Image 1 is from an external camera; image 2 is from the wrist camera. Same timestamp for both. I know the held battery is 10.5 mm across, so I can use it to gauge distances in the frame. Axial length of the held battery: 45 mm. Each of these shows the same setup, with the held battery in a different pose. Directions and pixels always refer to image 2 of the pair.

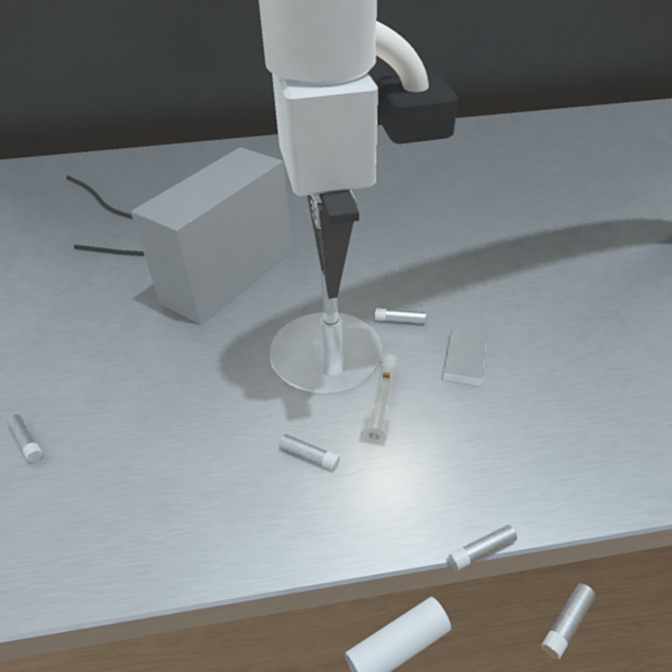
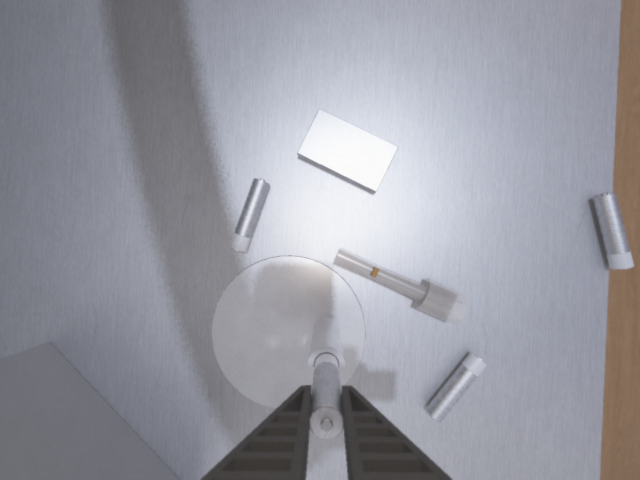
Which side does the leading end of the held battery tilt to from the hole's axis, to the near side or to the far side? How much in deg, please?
0 deg
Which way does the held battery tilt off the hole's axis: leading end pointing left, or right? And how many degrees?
0 deg
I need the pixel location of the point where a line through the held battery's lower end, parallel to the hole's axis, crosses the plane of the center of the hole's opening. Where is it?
[326, 364]
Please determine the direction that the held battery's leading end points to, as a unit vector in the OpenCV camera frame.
[0.02, 0.00, 1.00]

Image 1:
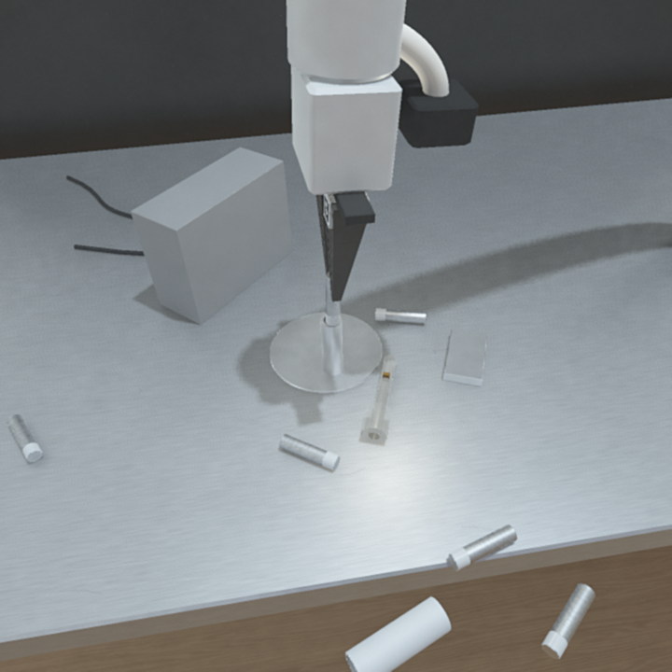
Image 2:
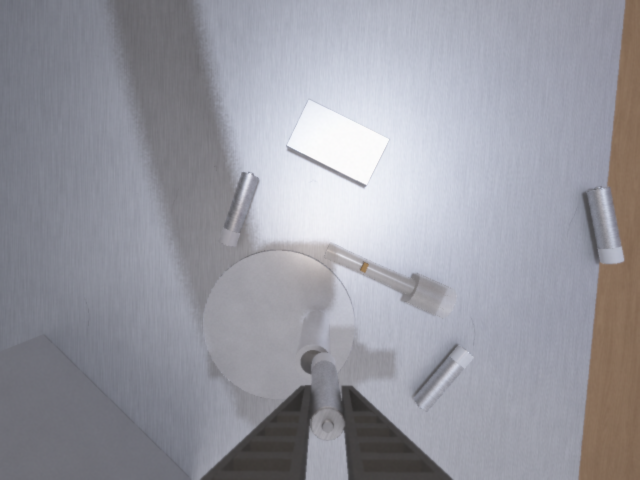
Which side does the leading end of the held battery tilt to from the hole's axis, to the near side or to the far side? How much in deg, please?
2 deg to the far side
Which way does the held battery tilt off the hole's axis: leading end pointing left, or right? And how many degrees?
2 deg left
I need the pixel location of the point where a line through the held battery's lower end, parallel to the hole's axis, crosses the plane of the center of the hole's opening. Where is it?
[323, 361]
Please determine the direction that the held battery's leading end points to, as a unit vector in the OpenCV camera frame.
[-0.02, -0.02, 1.00]

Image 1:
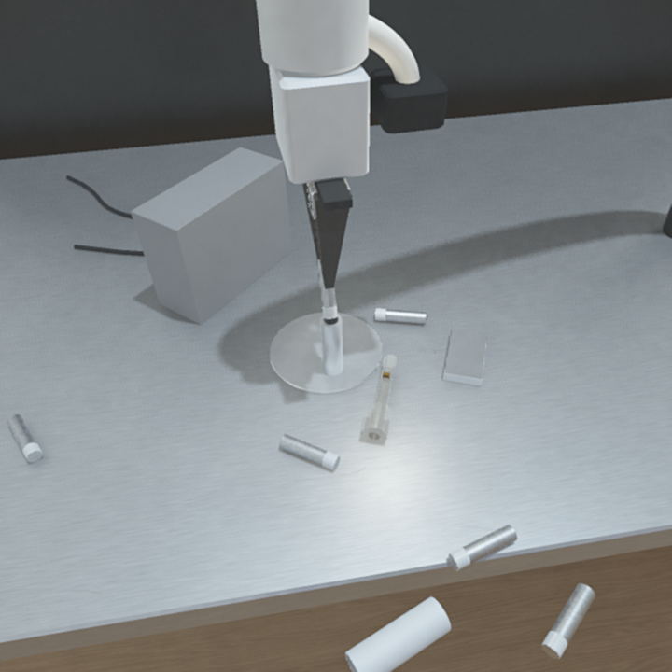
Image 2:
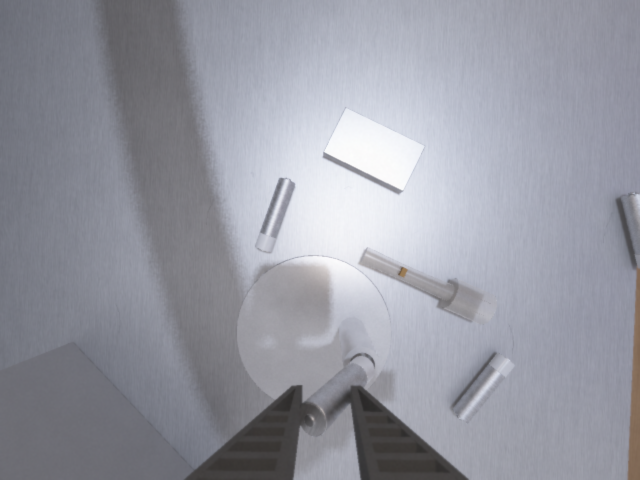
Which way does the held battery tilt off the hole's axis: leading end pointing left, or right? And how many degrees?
27 deg right
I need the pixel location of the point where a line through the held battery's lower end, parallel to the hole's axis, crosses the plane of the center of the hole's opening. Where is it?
[362, 365]
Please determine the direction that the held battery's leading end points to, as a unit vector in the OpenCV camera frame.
[0.48, 0.00, 0.88]
